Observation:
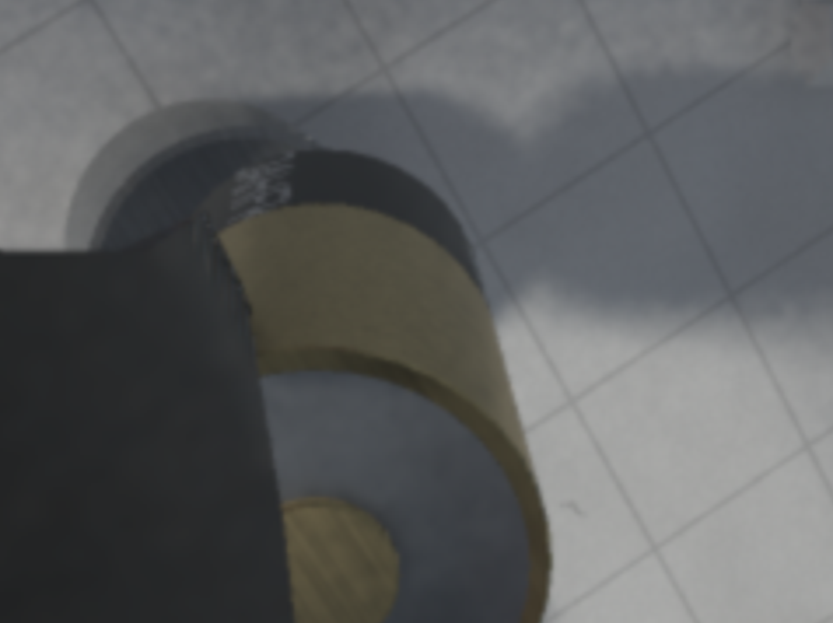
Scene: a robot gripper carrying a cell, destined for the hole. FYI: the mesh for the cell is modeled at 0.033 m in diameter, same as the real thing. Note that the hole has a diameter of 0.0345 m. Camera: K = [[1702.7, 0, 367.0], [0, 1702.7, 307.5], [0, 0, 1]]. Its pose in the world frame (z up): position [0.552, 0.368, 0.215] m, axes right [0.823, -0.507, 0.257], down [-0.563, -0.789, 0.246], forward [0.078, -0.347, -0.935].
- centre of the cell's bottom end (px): [323, 304]
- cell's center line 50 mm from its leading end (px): [318, 505]
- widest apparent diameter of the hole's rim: 294 px
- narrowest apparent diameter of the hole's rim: 279 px
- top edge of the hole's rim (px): [239, 138]
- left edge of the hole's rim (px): [95, 292]
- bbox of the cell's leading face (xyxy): [165, 149, 481, 450]
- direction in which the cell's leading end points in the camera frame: [-0.02, -0.31, 0.95]
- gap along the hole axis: 24.7 mm
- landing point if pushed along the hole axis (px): [274, 252]
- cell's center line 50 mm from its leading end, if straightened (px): [476, 464]
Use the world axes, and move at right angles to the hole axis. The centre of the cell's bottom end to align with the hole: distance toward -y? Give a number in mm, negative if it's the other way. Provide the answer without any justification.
1.0
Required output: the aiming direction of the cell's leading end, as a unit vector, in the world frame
[0.23, -0.08, -0.97]
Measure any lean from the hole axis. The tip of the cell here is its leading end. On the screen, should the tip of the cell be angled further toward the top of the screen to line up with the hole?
No
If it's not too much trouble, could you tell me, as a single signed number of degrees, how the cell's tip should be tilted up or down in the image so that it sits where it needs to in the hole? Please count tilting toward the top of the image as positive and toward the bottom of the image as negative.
-3°
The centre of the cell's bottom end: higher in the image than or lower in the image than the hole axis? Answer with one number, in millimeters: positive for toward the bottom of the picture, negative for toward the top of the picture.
-3.5
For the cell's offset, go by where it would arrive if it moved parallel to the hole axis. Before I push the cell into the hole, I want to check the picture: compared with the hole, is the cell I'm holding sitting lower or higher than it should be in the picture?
higher
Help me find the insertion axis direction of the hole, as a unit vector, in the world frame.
[0.00, 0.00, -1.00]
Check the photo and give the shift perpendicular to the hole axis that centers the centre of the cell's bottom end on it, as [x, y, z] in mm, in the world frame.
[-5.1, -1.0, 0.0]
